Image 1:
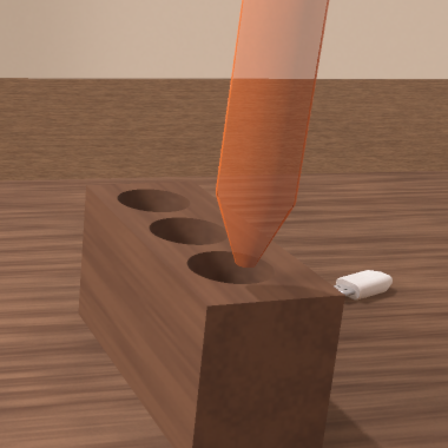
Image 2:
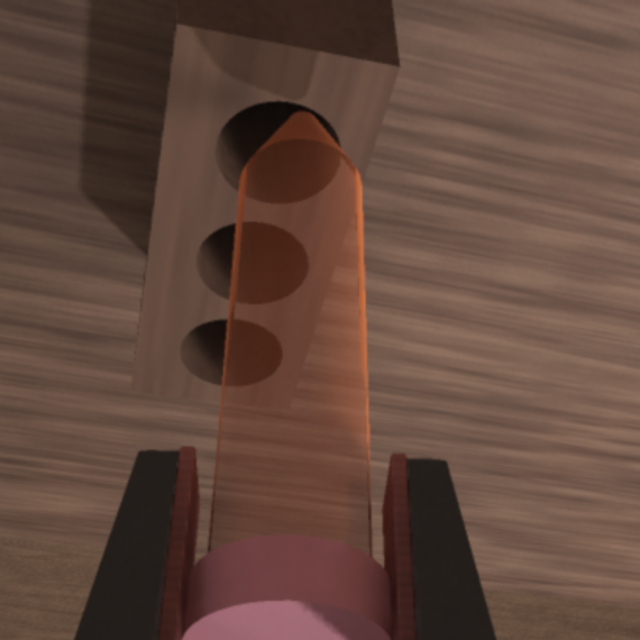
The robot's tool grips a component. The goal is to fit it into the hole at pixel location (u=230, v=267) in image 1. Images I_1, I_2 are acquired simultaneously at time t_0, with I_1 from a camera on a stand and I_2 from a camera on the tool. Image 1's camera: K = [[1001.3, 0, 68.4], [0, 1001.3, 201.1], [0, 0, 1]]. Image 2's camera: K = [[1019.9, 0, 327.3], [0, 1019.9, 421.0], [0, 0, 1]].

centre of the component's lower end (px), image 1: (245,264)
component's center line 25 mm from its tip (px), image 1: (257,181)
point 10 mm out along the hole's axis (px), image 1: (234,236)
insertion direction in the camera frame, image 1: [-0.05, 0.95, 0.31]
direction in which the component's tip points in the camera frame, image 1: [-0.09, 0.95, 0.31]
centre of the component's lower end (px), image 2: (302,123)
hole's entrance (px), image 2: (278,154)
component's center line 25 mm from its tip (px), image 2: (300,207)
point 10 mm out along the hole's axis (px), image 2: (278,186)
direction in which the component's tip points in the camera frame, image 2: [0.00, -0.78, 0.62]
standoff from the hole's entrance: 6.3 mm
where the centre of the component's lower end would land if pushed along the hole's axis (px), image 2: (302,104)
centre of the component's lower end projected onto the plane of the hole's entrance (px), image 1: (242,284)

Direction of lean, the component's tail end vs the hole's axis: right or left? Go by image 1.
right

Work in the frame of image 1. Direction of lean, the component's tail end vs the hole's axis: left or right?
right

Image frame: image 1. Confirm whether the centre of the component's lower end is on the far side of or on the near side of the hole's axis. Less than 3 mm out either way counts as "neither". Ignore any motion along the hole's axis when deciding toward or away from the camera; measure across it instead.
near side
